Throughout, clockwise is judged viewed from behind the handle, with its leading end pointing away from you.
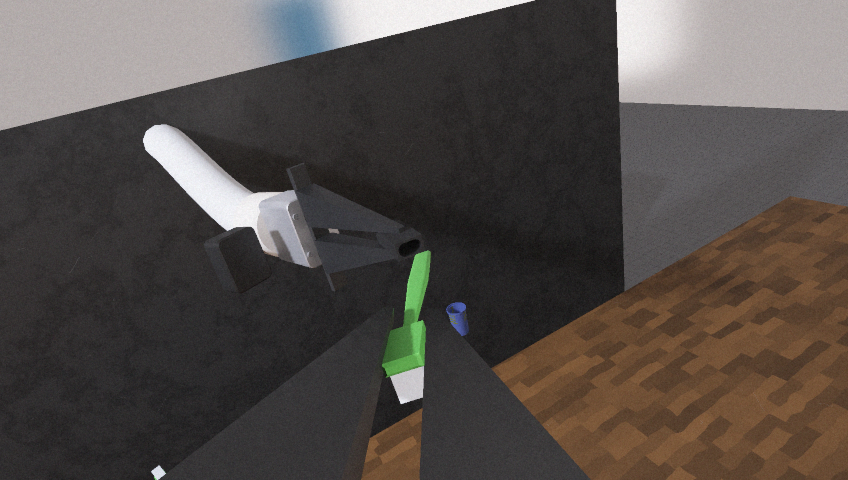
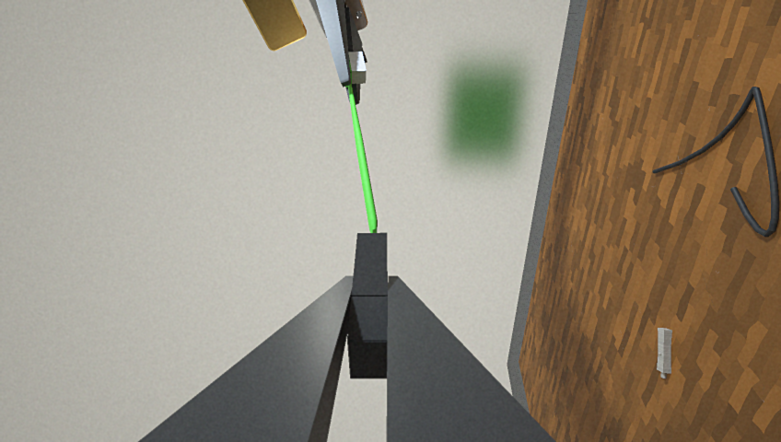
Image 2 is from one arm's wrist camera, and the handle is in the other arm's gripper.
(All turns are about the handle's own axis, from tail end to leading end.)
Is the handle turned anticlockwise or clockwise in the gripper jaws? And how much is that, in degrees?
anticlockwise, 21 degrees

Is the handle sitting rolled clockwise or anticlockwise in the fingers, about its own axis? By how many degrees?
anticlockwise, 21 degrees

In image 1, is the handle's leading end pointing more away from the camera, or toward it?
away
